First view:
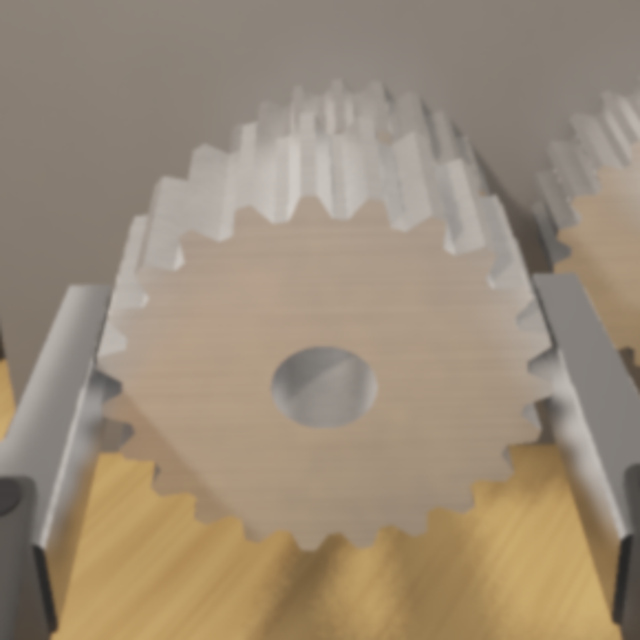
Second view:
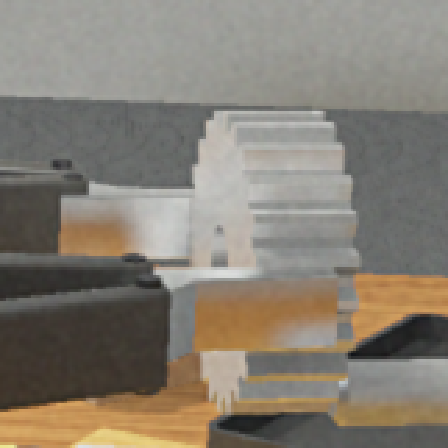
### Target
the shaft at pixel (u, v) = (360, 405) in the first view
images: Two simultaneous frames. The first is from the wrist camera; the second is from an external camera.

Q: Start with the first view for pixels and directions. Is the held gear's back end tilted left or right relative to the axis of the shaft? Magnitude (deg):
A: 0 deg

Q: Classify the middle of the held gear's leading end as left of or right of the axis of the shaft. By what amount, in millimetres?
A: Left, 5.2 mm

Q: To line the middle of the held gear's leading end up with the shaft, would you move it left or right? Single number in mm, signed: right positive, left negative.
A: 5.2

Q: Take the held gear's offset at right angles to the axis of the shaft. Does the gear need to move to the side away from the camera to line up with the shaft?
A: Yes

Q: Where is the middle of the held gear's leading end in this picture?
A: (320, 288)

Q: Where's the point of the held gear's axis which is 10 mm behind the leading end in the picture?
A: (322, 335)

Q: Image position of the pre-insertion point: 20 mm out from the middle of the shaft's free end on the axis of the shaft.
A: (369, 513)

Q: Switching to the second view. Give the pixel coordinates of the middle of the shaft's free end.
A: (331, 393)

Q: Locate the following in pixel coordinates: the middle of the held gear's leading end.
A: (316, 260)

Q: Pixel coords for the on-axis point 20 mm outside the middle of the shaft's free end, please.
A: (233, 395)

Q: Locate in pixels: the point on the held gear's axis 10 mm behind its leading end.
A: (268, 260)

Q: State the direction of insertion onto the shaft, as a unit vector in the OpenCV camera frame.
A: [0.99, 0.01, 0.17]

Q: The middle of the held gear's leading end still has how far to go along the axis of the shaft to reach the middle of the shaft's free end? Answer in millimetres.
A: 2.6 mm

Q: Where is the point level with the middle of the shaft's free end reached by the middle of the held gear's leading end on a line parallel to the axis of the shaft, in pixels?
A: (329, 260)

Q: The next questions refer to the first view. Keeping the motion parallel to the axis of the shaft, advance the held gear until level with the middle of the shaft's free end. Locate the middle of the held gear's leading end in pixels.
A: (320, 277)
